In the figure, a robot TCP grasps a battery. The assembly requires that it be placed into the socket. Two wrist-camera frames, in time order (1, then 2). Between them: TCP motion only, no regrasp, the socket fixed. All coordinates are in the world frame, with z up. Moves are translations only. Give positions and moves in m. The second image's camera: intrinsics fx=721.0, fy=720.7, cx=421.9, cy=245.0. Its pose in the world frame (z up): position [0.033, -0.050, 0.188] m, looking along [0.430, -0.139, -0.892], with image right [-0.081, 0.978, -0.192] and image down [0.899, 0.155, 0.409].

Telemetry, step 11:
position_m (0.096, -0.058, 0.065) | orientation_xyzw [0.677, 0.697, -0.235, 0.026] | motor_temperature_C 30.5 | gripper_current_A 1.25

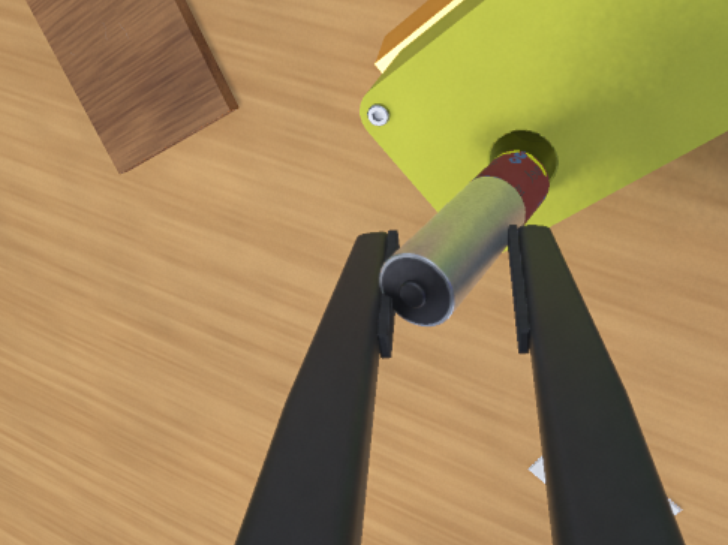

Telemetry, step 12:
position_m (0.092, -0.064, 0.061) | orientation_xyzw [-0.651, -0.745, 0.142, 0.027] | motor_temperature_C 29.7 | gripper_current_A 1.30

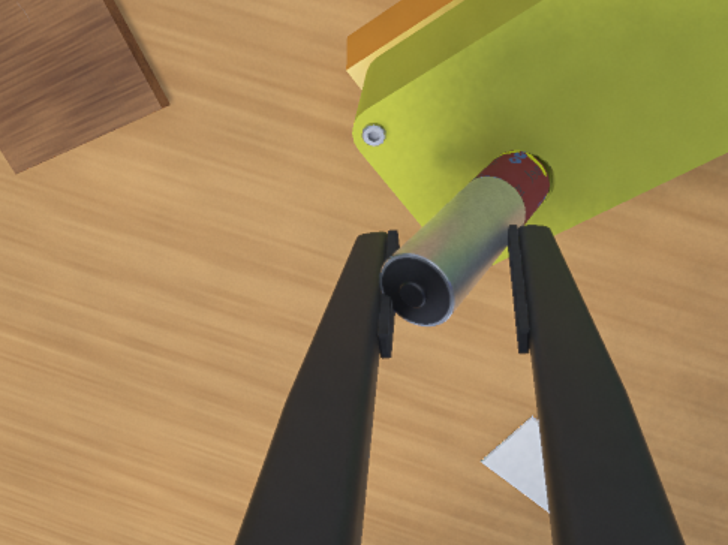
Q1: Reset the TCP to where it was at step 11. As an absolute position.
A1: (0.096, -0.058, 0.065)
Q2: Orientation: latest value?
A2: [-0.651, -0.745, 0.142, 0.027]
